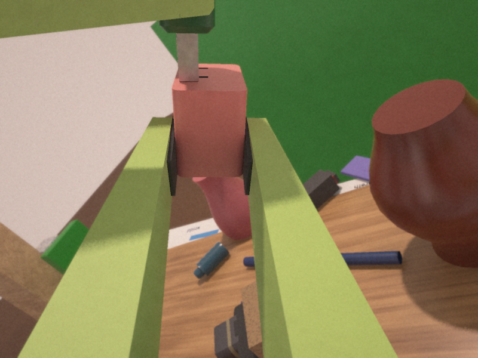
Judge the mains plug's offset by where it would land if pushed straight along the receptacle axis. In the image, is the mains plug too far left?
Yes

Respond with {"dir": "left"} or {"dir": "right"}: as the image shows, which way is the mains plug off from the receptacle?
{"dir": "left"}

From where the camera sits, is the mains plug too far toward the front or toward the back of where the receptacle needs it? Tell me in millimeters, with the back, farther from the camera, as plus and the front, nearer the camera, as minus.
-6.7 mm

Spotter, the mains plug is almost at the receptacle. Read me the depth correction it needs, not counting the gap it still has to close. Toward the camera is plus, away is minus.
-6.7 mm

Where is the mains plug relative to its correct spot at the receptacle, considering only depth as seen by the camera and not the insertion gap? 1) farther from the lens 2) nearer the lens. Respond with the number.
2
